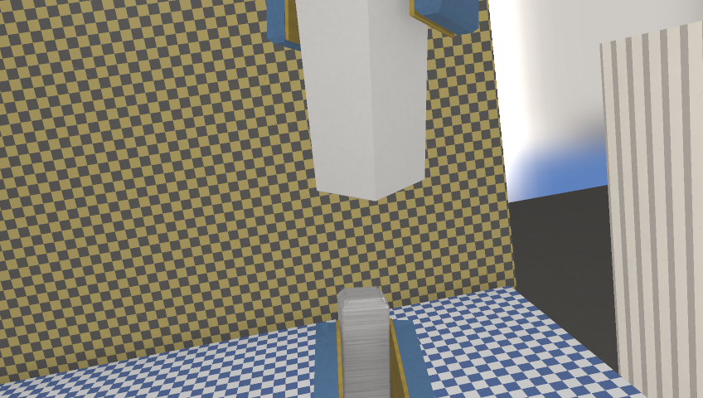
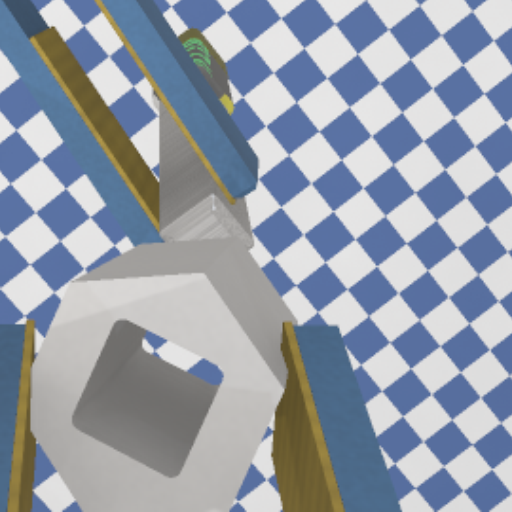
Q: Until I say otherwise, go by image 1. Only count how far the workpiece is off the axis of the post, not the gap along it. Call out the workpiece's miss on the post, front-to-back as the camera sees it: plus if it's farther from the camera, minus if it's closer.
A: -2.0 mm
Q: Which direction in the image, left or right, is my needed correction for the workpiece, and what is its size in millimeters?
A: Left, 1.4 mm
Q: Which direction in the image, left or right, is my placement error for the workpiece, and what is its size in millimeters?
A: Right, 1.4 mm
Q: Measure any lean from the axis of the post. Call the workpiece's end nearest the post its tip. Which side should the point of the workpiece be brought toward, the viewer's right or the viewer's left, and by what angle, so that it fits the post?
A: The viewer's left, 2°
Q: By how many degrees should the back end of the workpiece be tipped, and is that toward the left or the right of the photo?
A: 2°, toward the right.
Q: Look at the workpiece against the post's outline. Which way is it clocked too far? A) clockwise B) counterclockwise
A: B
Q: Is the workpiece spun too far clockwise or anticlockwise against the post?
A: anticlockwise
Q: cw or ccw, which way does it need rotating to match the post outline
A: cw
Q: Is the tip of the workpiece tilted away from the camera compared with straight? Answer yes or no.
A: yes
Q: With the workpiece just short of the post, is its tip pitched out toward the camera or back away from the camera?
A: Back away from the camera
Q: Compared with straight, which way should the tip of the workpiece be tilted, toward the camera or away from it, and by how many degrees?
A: Toward the camera, 21°
